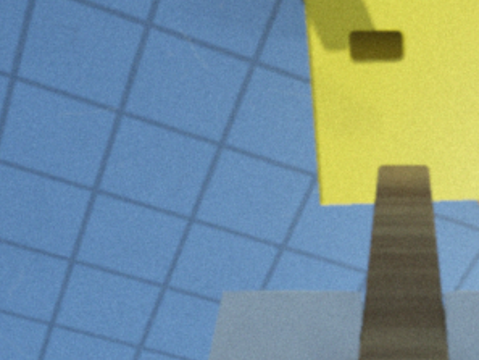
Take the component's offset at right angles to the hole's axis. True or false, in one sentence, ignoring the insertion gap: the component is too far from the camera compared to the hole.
True, it is too far from the camera.
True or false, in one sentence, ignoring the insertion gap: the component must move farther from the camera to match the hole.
False, it must not move farther from the camera.
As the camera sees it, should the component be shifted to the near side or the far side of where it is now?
the near side
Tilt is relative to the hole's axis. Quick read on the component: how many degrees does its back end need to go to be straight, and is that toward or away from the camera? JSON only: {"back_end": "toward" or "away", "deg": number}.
{"back_end": "away", "deg": 19}
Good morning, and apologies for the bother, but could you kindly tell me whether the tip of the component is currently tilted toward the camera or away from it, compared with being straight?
Away
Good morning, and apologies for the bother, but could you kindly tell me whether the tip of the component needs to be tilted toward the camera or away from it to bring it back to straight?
Toward
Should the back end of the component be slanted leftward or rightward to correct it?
It should be slanted rightward.
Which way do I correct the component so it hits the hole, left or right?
left
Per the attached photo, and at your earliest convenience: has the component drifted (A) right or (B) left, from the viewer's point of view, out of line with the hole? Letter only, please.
A
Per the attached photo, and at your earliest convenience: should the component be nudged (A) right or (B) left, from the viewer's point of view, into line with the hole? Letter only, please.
B
